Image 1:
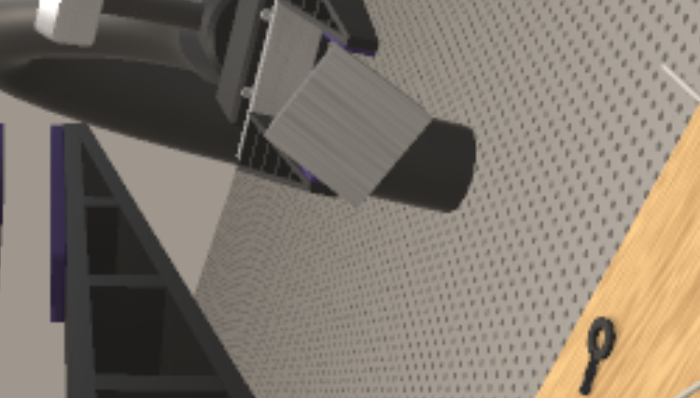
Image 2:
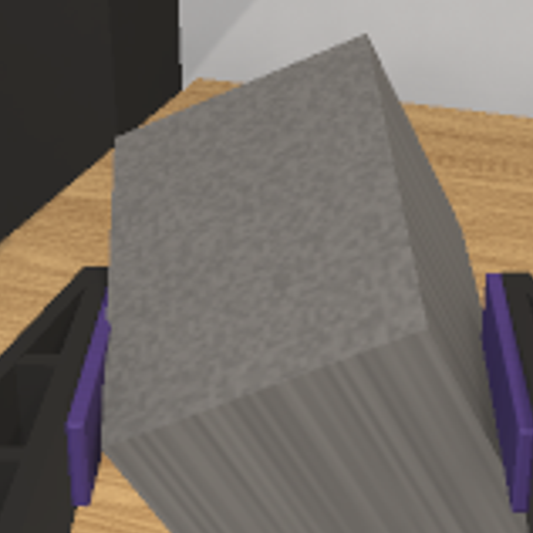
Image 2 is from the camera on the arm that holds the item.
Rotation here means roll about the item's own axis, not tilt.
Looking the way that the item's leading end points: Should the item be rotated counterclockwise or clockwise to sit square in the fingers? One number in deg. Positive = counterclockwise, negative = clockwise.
-24
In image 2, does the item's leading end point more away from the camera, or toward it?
Away
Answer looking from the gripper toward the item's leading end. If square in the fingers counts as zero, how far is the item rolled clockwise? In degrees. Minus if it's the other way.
-24
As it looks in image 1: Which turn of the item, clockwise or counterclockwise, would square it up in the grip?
Counterclockwise
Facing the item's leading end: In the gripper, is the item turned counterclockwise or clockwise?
Clockwise
